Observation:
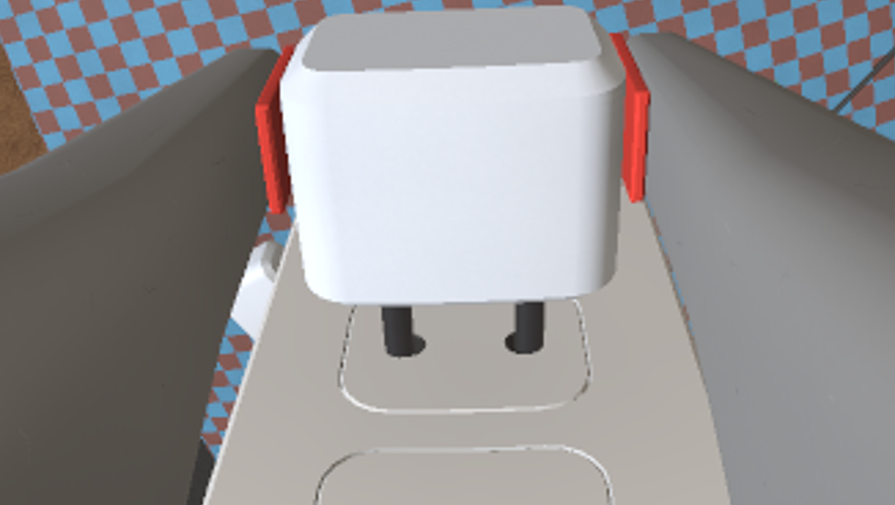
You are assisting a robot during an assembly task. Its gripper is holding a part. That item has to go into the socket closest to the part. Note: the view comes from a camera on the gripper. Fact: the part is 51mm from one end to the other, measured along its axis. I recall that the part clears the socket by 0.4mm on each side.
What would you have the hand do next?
Move the part 12.7 mm away from the camera. Then guide it straight in.

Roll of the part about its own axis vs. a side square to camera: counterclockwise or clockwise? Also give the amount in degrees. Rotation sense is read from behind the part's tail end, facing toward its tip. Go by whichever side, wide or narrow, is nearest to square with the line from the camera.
1.3° clockwise

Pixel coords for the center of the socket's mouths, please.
[465, 344]

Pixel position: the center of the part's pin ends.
[464, 349]

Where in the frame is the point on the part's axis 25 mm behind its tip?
[459, 213]

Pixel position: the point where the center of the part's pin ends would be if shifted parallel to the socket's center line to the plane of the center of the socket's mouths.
[466, 396]

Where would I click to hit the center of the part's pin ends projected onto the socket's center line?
[463, 297]
